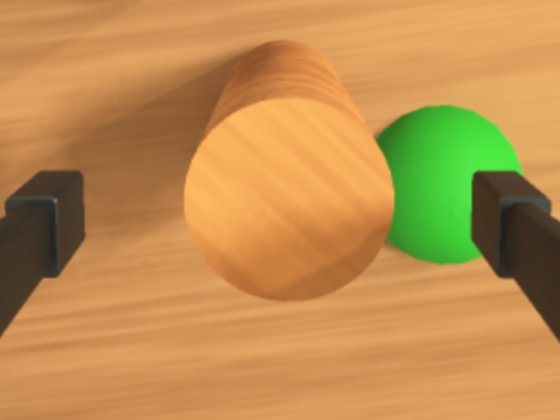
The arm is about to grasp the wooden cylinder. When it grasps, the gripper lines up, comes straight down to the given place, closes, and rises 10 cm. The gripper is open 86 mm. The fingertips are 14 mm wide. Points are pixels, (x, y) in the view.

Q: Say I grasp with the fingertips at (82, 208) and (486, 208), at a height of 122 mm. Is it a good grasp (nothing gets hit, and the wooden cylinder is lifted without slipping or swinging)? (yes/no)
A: no
